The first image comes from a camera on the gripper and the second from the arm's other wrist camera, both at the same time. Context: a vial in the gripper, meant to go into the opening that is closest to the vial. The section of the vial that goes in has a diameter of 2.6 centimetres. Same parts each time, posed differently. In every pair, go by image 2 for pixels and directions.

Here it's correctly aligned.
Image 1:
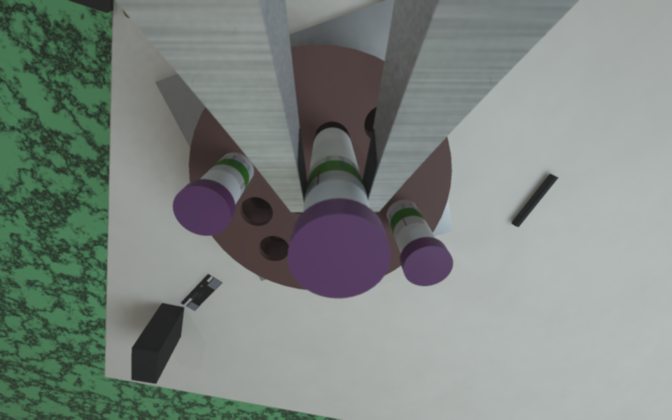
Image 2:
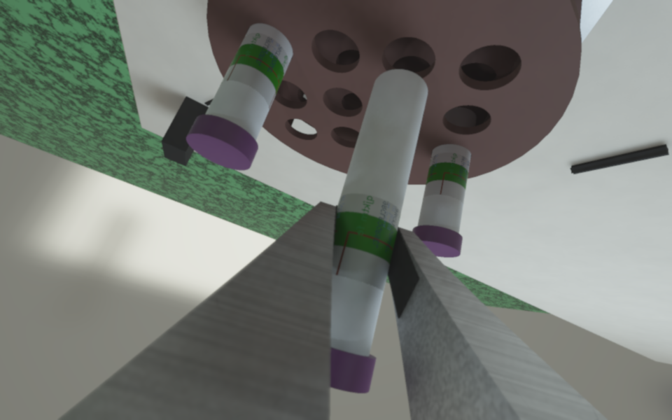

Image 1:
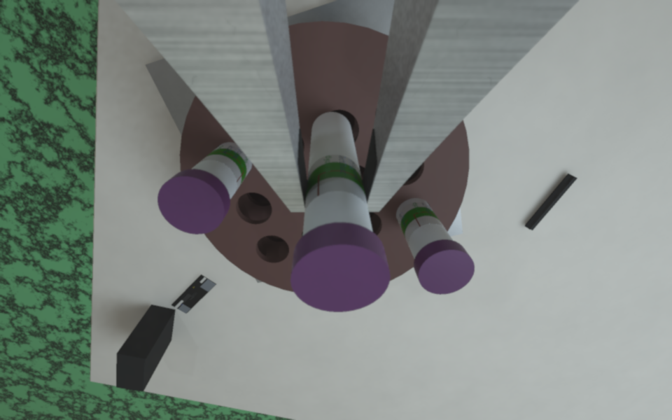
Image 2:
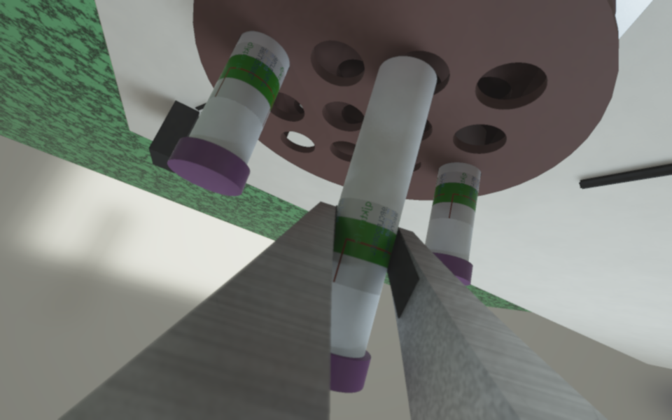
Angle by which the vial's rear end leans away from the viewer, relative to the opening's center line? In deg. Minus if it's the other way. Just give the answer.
8.5
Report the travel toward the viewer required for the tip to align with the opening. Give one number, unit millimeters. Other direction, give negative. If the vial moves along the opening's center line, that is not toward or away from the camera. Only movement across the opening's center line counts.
-1
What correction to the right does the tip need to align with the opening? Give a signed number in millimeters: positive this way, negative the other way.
5
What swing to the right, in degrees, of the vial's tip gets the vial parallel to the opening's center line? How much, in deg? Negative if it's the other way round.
-1.4
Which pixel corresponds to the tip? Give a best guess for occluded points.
(407, 75)
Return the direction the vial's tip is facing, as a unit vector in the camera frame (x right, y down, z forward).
[0.29, -0.94, 0.17]

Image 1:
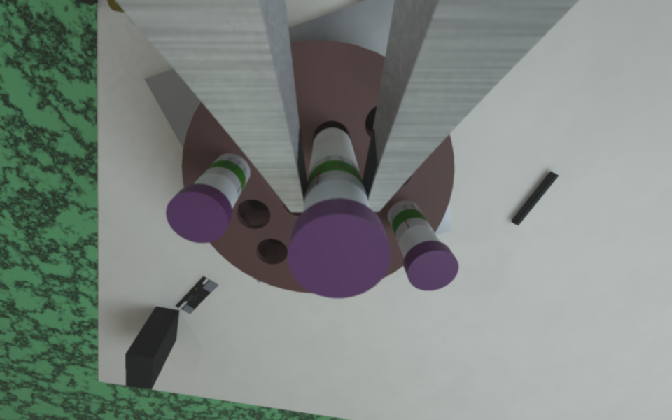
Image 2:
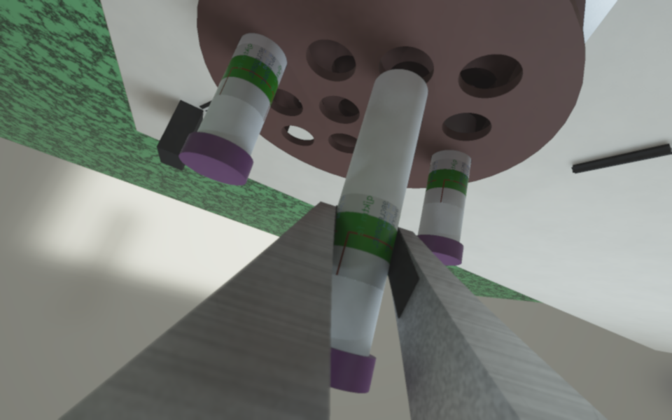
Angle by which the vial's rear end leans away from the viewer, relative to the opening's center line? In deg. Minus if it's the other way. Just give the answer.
-1.2
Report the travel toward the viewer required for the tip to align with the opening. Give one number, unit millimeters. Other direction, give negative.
2
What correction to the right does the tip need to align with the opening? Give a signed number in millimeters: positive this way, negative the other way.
0
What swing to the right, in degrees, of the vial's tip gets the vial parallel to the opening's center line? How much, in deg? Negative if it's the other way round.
-1.1
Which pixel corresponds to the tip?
(400, 89)
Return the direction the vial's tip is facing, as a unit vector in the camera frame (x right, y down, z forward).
[0.27, -0.91, 0.32]

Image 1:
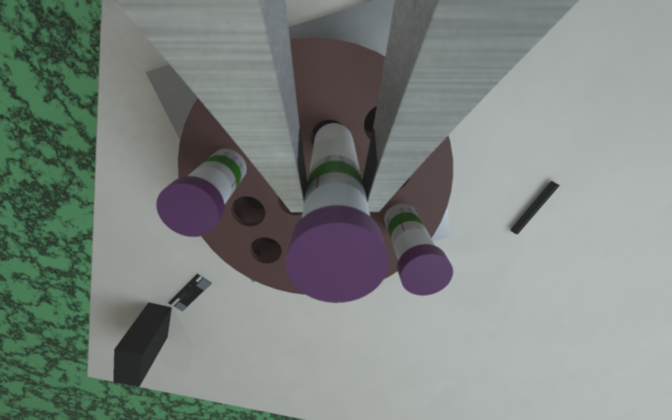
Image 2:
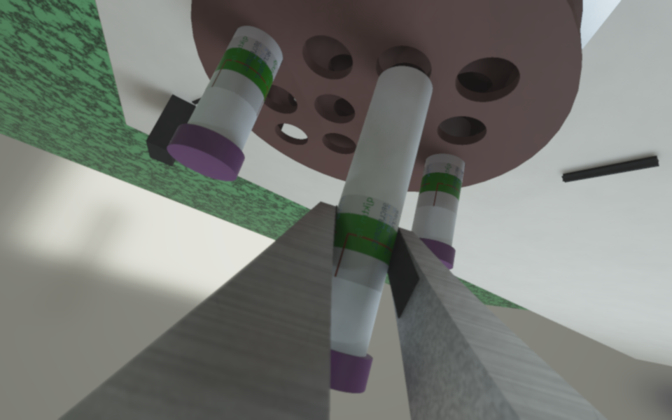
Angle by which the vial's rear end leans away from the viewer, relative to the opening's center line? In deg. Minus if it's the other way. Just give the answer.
2.2
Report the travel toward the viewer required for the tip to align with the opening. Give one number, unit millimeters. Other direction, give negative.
1
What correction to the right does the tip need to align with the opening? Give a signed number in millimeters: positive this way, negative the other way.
-3
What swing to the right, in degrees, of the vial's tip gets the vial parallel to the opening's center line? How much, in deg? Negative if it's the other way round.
-1.1
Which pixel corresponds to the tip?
(404, 86)
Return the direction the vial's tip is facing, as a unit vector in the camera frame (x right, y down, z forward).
[0.29, -0.91, 0.28]
